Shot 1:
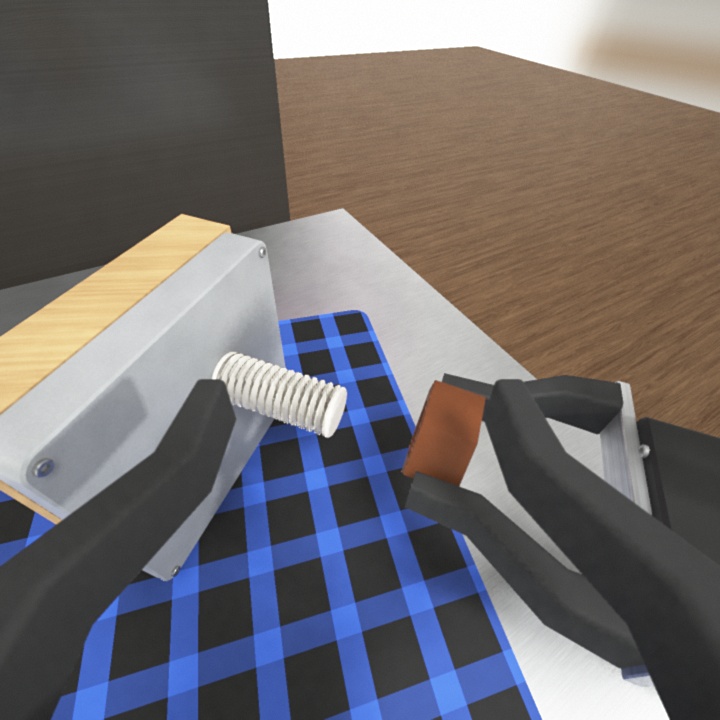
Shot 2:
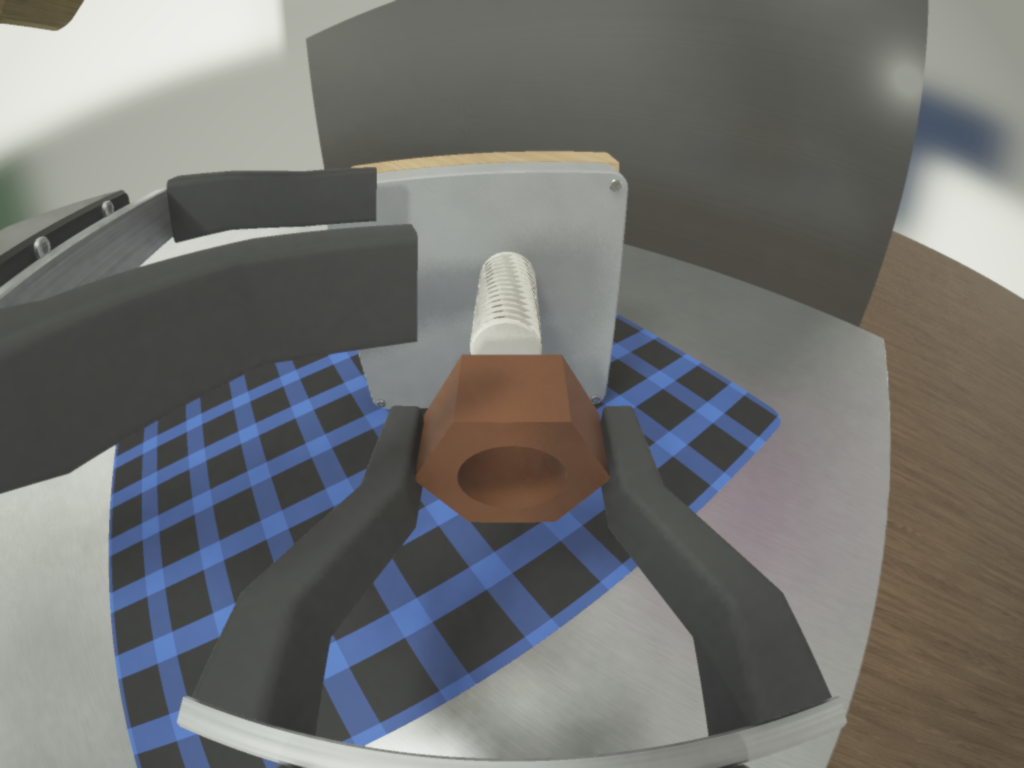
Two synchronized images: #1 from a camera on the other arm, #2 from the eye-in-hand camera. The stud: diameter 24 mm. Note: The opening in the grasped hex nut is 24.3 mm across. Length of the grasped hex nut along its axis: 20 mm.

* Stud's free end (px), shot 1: [337, 412]
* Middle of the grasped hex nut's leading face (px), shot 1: [417, 427]
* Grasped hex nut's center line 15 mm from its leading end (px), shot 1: [452, 440]
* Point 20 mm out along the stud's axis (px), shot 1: [380, 427]
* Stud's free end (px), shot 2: [506, 351]
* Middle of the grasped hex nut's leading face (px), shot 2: [511, 413]
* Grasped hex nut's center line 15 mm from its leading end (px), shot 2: [512, 461]
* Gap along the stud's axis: 34.9 mm
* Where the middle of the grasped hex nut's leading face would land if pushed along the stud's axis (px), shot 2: [511, 336]
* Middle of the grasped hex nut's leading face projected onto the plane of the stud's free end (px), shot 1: [339, 401]
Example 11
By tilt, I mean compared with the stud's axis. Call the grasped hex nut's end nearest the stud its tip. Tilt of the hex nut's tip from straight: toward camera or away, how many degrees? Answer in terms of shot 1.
Toward, 3°
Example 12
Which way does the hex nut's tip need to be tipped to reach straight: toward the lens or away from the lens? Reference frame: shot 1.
Away from the lens, by 3°.
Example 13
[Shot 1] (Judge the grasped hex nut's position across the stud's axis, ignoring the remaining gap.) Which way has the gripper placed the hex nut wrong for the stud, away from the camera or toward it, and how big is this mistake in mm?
Toward the camera, 3.7 mm.
